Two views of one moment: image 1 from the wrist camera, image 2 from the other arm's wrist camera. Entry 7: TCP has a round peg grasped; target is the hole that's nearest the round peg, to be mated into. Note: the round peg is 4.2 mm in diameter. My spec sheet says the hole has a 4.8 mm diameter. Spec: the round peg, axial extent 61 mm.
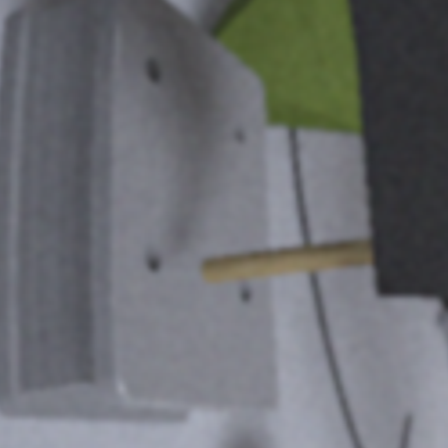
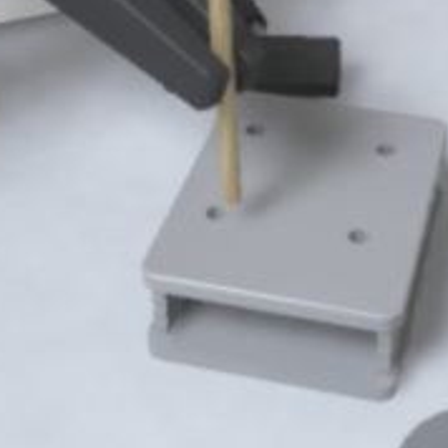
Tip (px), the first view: x=207, y=270
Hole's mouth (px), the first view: x=152, y=257
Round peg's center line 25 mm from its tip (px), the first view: x=355, y=252
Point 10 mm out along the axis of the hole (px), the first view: x=207, y=245
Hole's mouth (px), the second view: x=216, y=213
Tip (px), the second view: x=232, y=198
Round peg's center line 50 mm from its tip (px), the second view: x=219, y=8
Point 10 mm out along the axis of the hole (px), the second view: x=215, y=178
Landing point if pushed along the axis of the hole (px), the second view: x=233, y=223
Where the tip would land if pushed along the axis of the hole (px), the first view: x=168, y=278
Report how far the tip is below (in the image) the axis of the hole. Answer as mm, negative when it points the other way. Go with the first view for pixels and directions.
4
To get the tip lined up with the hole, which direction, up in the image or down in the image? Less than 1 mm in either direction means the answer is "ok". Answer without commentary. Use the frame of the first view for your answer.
Up
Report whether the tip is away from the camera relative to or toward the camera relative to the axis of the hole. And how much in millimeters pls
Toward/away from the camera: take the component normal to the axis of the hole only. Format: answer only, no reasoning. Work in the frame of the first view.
Away, 4 mm
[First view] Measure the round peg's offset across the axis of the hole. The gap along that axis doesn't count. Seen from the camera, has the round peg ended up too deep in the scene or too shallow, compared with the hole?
Too deep
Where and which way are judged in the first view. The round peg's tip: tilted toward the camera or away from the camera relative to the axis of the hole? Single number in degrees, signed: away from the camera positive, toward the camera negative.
1
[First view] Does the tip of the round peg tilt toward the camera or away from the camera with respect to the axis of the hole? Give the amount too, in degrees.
Away, 1°
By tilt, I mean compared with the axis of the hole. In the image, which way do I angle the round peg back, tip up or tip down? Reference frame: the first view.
Tip down
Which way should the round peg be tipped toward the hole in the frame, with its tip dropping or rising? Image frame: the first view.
dropping
